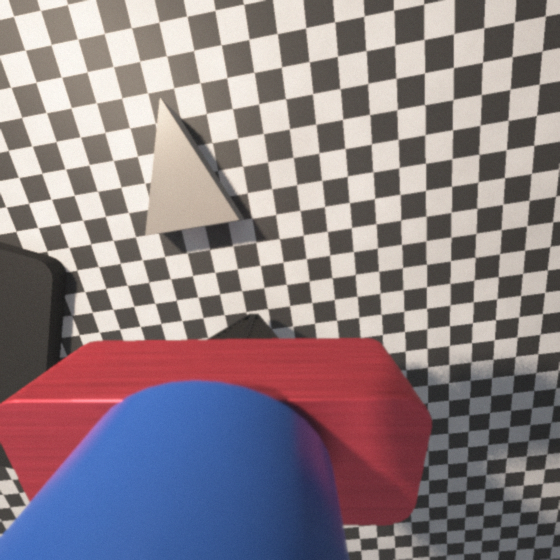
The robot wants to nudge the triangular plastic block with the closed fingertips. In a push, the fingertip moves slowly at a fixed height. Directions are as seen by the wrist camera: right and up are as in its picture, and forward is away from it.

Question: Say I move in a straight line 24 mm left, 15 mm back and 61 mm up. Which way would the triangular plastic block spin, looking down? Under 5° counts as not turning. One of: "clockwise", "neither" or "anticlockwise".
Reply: anticlockwise

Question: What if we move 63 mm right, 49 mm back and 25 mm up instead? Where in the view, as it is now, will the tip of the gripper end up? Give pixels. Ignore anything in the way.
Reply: (408, 270)

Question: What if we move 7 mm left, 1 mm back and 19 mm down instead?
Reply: (240, 351)

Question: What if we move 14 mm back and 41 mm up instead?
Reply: (251, 242)
